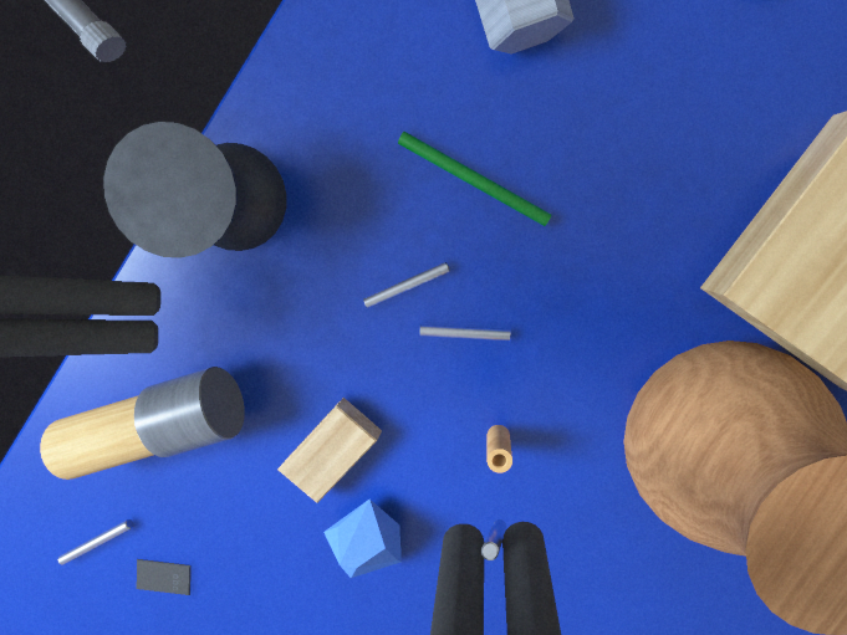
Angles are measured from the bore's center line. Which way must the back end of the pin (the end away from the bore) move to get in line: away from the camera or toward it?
Away from the camera

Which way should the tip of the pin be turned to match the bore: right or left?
Left

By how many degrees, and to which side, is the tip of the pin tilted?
4° to the right

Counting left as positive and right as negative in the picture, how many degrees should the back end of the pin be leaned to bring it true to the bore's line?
-4°

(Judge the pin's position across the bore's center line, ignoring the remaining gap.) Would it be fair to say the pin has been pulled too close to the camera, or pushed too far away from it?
pushed

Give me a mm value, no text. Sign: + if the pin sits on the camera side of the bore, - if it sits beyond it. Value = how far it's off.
-6.1

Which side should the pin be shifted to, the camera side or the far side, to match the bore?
The camera side, 6.1 mm.

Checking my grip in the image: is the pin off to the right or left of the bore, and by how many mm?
Left, 1.1 mm
